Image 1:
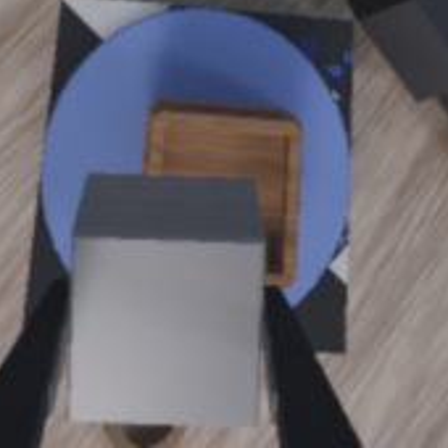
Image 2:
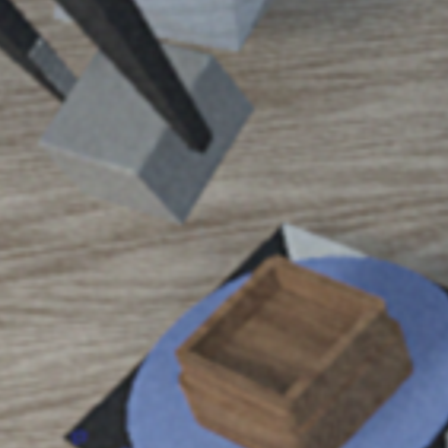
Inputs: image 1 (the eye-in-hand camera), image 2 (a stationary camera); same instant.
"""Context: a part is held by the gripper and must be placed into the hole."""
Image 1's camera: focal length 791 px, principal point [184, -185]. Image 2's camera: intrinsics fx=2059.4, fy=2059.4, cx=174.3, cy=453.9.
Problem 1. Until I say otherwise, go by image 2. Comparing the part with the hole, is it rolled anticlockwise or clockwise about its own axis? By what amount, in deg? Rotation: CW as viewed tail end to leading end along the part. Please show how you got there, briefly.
Across its leading end, its midline runs from [135, 208] to [203, 98]
Matched to the hole, that would run from [132, 207] to [206, 99]
So it's rolled about 3° anticlockwise
Answer: 3° anticlockwise
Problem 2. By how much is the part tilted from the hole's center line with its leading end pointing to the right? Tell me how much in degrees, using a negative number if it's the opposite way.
14
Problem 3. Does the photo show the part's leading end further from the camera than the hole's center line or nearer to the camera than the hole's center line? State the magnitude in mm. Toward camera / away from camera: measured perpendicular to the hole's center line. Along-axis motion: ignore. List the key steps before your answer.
Leading end at [169, 153], hole at [278, 328]
Gap along the axis ≈ 54.5 mm
Pushed straight in, it lands at [233, 313]
Its miss has a component of 31.0 px further from the camera
Scale that way ≈ 2.58 px/mm
Offset = 31.0 / 2.58 = 12.0 mm
Answer: 12.0 mm further
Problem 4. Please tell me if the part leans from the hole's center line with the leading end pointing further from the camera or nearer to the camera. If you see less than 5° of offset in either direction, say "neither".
Further
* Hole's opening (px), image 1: [223, 198]
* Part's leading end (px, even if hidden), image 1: [168, 256]
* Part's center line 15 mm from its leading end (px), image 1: [166, 303]
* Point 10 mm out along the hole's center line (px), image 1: [226, 206]
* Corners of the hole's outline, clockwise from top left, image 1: [164, 124], [290, 135], [283, 275], [153, 264]
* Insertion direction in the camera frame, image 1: [-0.03, 0.26, 0.97]
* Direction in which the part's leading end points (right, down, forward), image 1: [0.01, -0.03, 1.00]
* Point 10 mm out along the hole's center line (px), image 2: [268, 300]
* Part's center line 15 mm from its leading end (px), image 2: [138, 117]
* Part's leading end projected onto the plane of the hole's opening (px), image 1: [166, 199]
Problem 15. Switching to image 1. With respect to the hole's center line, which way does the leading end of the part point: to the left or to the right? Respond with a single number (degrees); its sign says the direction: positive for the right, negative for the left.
2
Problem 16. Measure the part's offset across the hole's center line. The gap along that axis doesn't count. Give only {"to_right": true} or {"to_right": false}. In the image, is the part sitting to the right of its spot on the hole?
{"to_right": false}
